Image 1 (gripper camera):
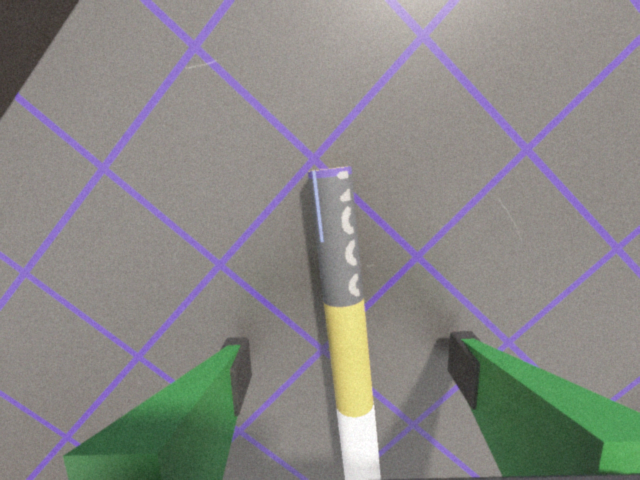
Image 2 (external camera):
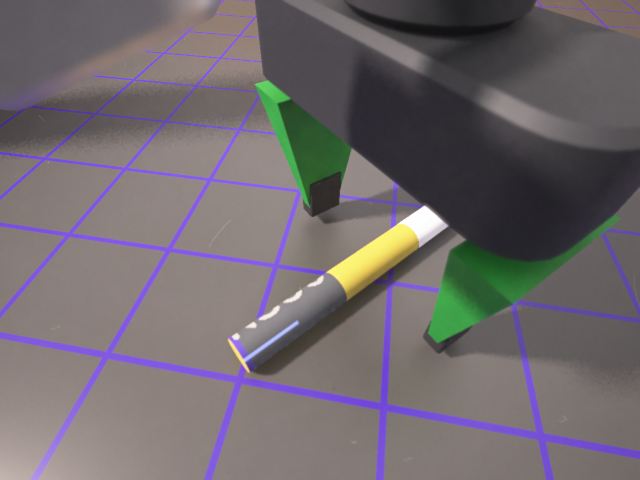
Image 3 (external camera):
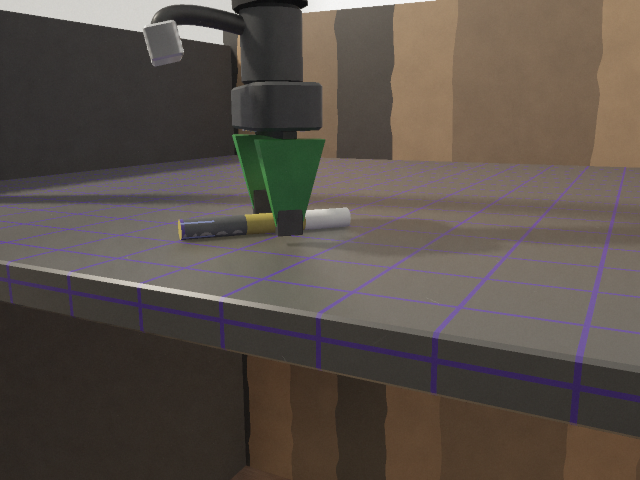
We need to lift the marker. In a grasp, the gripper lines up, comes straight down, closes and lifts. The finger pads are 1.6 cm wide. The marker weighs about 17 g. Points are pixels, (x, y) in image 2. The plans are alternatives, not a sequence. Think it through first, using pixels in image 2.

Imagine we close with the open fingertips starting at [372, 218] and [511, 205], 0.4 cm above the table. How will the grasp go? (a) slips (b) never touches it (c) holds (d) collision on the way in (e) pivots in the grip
Way in: clear.
The fingers overlap it by 1.2 cm from their tips.
They meet a corner or a slope.
That's too steep for friction to hold.
Answer: a

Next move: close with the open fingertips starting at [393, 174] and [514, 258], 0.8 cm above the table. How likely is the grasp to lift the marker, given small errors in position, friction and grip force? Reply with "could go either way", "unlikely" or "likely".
Way in: clear.
The fingers overlap it by 0.9 cm from their tips.
Width at the pads: 1.5 cm
Once gripped, the pads press on it head-on.
Weight: about 17 g
Center of mass: [365, 266], 6.3 cm horizontally from the middle of where it's gripped
The pads can hold that.
Answer: likely

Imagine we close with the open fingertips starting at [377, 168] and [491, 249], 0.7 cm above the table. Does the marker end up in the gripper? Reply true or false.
Way in: clear.
The fingers overlap it by 1.0 cm from their tips.
Width at the pads: 1.7 cm
Once gripped, the pads press on it head-on.
Weight: about 17 g
Center of mass: [365, 266], 5.9 cm horizontally from the middle of where it's gripped
The pads can hold that.
Answer: true
